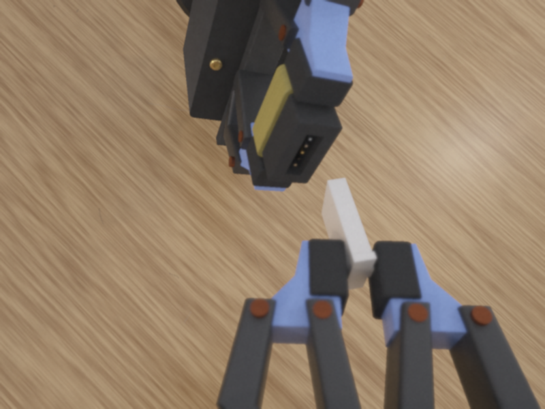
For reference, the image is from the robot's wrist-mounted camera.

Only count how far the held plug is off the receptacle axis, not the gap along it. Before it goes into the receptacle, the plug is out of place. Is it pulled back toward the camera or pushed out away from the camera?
Pushed out
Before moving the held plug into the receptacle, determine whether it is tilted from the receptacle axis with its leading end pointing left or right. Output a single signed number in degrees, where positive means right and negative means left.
0
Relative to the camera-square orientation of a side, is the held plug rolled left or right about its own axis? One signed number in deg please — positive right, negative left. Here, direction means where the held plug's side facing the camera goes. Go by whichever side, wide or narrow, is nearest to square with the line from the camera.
17
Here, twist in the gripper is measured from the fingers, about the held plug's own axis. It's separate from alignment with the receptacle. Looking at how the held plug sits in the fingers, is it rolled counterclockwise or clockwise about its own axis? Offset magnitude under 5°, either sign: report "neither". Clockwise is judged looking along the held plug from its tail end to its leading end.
neither
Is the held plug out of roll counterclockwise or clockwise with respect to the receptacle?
counterclockwise
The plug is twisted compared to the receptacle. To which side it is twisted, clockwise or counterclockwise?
Counterclockwise
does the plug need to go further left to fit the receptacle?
yes
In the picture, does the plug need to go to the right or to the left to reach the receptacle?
It needs to go to the left.
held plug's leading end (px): (332, 195)
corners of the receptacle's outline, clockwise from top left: (306, 134), (324, 136), (300, 175), (284, 174)
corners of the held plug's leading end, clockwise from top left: (327, 179), (344, 177), (337, 210), (321, 212)
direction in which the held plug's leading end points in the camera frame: [-0.19, -0.82, 0.55]
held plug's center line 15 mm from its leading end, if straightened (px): (345, 236)
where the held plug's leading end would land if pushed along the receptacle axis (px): (323, 169)
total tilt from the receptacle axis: 0°
